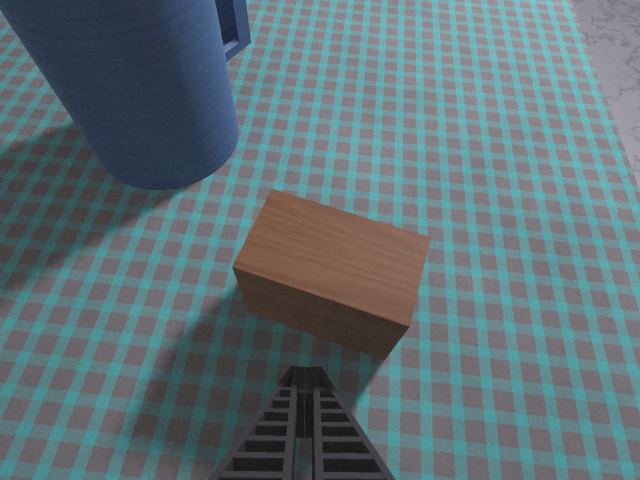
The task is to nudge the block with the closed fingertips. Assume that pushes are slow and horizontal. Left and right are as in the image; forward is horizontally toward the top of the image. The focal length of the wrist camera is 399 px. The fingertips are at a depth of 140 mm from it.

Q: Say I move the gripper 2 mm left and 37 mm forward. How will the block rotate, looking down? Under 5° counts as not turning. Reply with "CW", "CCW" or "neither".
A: CW
